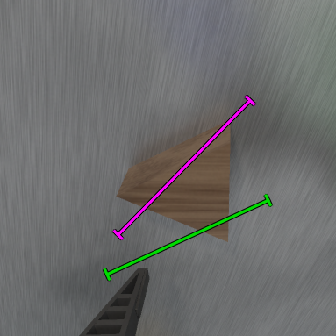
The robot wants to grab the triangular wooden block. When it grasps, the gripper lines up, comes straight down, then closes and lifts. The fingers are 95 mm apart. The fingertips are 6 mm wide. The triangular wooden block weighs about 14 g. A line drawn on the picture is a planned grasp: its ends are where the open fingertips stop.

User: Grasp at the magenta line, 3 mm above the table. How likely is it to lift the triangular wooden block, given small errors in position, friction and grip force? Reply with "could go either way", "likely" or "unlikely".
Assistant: likely
